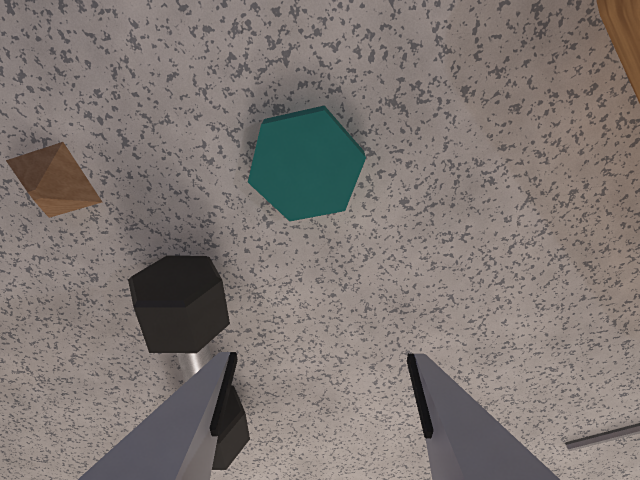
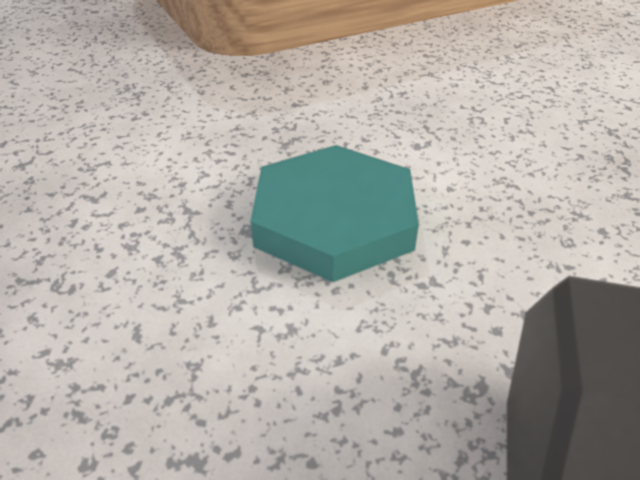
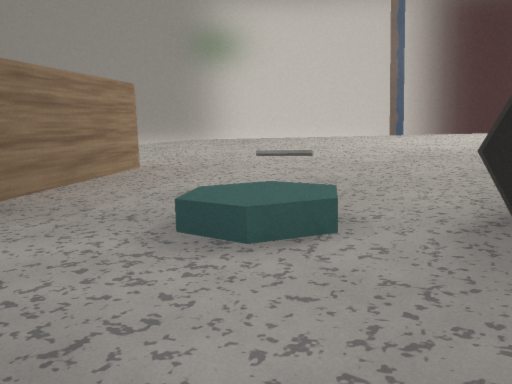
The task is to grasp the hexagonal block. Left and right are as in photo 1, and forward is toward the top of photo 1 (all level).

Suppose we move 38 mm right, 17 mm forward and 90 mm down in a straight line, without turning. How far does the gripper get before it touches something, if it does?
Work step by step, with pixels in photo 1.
Path of the gripper's tip: [321, 355] to [392, 205]
Height above the table: 137 mm to 46 mm
Nothing is in the way.
Answer: All the way
